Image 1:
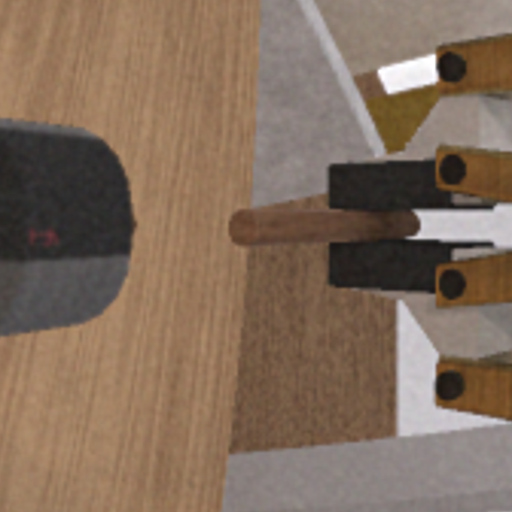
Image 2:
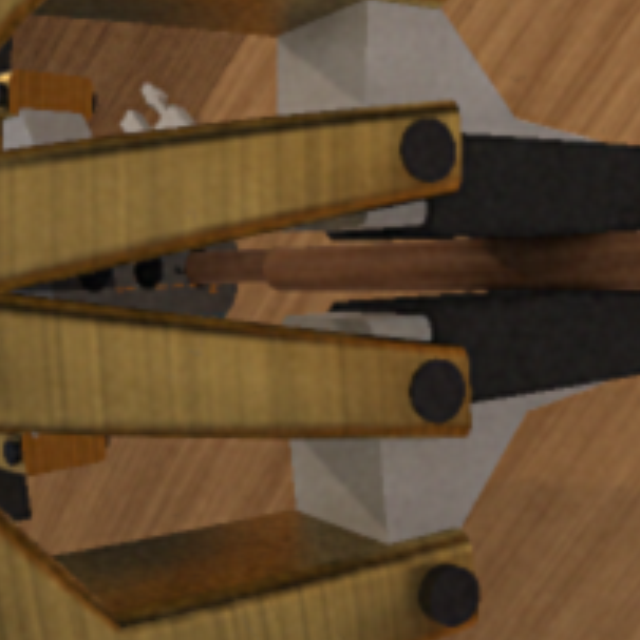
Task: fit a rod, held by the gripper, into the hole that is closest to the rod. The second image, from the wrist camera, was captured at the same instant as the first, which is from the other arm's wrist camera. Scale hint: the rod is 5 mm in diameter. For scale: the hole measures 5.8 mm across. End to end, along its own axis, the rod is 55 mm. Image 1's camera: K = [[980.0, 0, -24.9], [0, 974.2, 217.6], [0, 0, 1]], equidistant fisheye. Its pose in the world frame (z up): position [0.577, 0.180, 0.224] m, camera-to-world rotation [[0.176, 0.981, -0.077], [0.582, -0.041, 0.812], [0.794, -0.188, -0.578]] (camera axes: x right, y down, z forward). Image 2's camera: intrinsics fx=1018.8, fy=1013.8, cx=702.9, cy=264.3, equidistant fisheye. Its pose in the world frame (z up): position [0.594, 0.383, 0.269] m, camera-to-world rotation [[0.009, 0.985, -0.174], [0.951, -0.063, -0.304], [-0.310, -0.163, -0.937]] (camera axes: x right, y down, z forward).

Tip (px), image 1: (242, 227)
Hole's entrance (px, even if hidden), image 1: (63, 228)
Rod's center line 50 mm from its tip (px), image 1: (397, 224)
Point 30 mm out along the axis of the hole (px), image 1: (207, 225)
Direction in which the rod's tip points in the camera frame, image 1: [-0.75, 0.00, -0.66]
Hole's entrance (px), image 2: (96, 272)
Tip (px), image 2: (278, 269)
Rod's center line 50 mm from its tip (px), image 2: (626, 260)
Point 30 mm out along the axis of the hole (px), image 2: (224, 268)
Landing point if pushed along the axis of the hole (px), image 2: (96, 274)
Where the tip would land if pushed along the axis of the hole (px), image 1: (63, 232)
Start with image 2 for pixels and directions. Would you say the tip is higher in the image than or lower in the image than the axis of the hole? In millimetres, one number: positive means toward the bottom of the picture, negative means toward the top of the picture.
0
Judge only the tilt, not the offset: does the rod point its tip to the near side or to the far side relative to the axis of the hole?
Far side
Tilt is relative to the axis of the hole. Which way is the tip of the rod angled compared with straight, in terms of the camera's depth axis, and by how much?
Away from the camera, 7.8°
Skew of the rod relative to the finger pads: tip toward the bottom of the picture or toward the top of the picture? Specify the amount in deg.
0.0°
